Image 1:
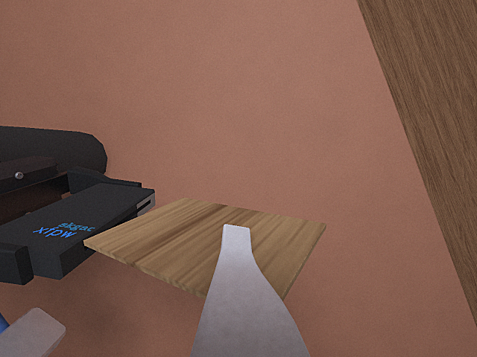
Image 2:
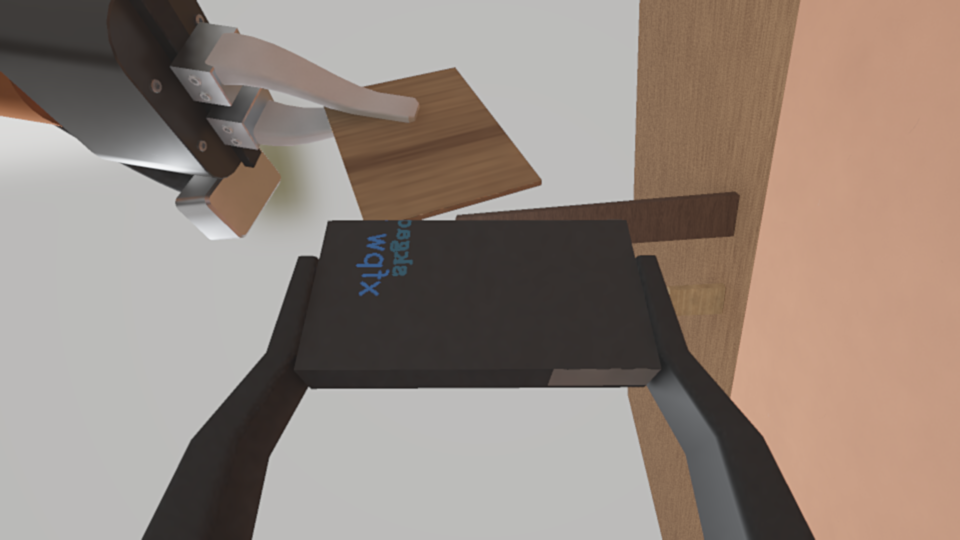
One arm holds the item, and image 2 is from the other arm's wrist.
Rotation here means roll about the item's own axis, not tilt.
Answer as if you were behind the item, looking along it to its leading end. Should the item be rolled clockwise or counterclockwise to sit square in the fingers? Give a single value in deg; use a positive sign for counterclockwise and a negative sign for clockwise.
-3
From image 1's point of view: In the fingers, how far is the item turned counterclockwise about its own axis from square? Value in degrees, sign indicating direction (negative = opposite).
3
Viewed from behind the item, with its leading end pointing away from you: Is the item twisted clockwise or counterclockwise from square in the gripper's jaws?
counterclockwise
